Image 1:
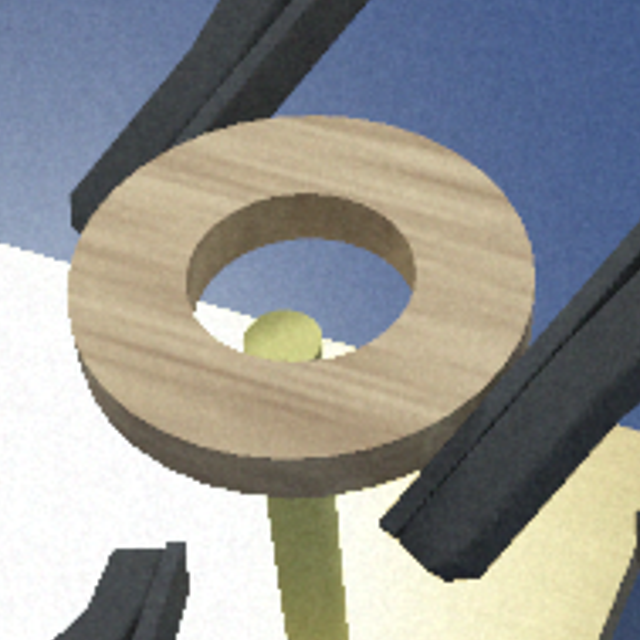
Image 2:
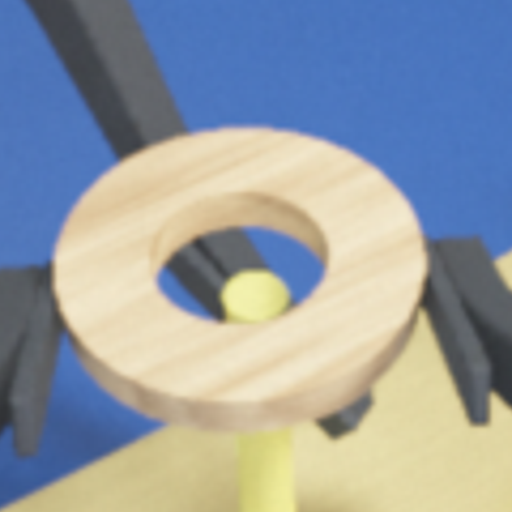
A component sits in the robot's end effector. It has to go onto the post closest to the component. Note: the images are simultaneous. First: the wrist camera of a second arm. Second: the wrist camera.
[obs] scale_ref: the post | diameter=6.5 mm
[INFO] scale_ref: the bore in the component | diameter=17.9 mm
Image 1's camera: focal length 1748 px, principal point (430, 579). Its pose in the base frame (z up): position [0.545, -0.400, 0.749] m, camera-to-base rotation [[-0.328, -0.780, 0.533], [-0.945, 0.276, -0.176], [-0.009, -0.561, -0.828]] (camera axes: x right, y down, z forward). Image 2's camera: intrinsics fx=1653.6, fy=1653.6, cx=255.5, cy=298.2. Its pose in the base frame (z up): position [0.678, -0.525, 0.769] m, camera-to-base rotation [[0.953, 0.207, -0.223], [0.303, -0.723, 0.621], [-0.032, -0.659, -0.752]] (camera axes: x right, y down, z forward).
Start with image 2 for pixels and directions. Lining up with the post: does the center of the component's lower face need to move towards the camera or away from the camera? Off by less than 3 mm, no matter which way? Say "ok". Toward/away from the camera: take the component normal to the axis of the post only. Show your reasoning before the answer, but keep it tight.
Image 2: bottom at (241, 289), post at (256, 295)
Image 1: bottom at (305, 319), post at (282, 339)
Let g be the gap along the axis, d the offset away from image 2's camera, and s the offset to the right in image 2
s ≈ -1.5 mm
In image 2 it looks 0.7 mm out along the axis: 0.66 g + 0.75 d + 0.01 s = 0.7
In image 1 it looks 1.4 mm out along the axis: 0.67 g - 0.39 d + 0.63 s = 1.4
Solving: g = 2.7 mm, d = -1.4 mm
So: ok
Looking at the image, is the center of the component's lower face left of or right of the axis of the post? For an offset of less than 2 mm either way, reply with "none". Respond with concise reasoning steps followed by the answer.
Bottom at (241, 289), post at (256, 295)
Gap along the axis ≈ 2.7 mm
Pushed straight on, it lands at (242, 307)
Its miss has a component of 14.6 px left
Scale that way ≈ 9.77 px/mm
Offset = 14.6 / 9.77 = 1.5 mm
So: none
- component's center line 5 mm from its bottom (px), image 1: (301, 275)
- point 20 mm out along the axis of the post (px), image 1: (260, 151)
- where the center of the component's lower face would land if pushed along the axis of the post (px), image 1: (307, 341)
